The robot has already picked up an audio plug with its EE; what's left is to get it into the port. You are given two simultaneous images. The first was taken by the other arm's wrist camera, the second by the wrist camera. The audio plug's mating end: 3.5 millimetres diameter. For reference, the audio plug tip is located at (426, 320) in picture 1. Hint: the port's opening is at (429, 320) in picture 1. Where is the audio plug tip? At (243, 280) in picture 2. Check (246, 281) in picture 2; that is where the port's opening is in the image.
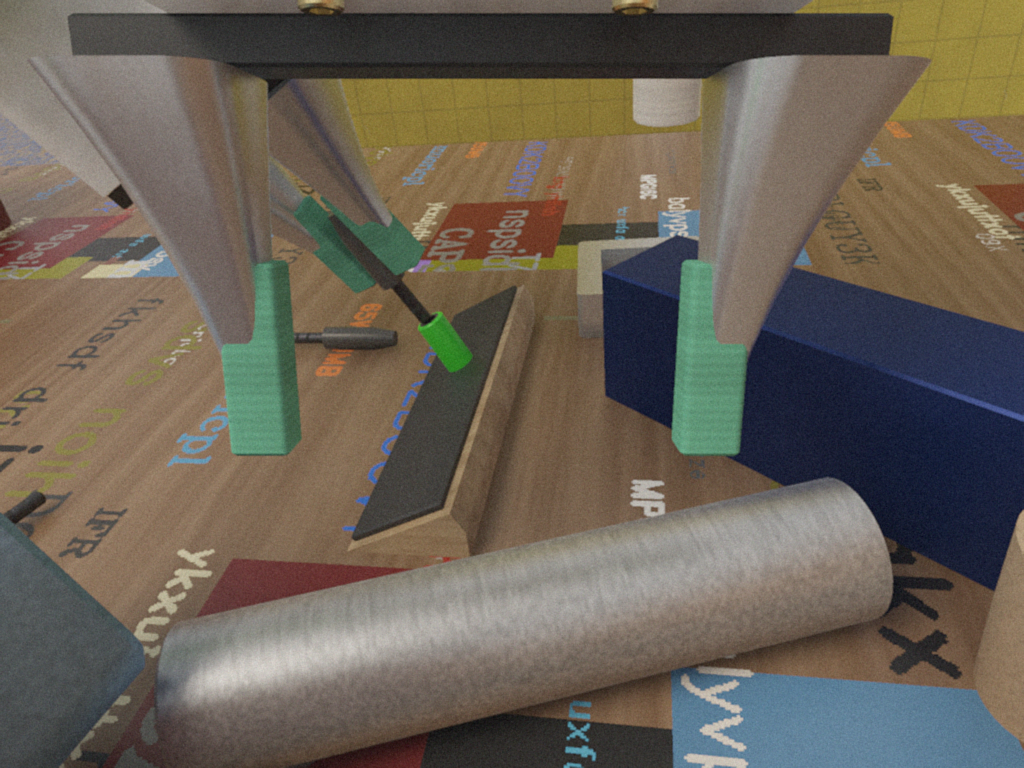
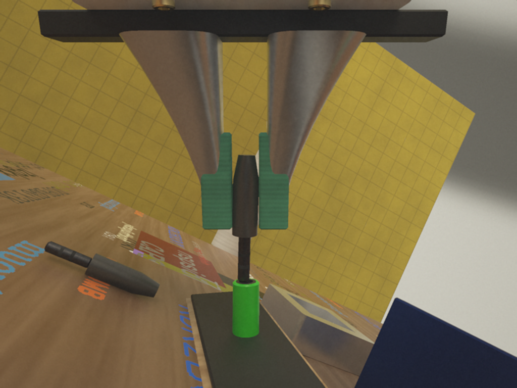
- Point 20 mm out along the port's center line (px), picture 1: (384, 258)
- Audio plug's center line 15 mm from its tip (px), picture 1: (391, 277)
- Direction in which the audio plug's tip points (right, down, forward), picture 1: [0.54, 0.68, 0.49]
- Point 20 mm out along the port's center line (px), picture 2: (246, 213)
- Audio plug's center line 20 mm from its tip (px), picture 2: (245, 213)
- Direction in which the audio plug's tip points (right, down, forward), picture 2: [-0.03, 0.99, 0.16]
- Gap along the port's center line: 0.3 mm
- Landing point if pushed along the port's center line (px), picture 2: (243, 281)
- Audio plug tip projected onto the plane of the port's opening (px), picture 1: (427, 320)

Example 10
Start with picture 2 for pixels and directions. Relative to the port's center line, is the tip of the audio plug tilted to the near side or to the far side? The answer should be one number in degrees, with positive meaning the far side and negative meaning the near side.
6

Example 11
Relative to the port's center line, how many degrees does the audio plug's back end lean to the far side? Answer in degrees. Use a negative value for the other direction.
-6

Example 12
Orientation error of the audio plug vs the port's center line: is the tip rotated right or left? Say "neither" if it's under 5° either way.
neither

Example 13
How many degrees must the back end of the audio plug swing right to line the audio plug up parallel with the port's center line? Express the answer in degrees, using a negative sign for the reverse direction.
-1

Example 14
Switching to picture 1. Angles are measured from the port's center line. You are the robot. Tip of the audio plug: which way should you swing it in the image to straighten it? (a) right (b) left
b

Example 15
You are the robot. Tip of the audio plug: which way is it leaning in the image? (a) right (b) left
a

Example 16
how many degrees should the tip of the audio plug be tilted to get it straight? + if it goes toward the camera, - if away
+6°

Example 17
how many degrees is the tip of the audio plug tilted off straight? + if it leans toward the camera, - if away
-6°
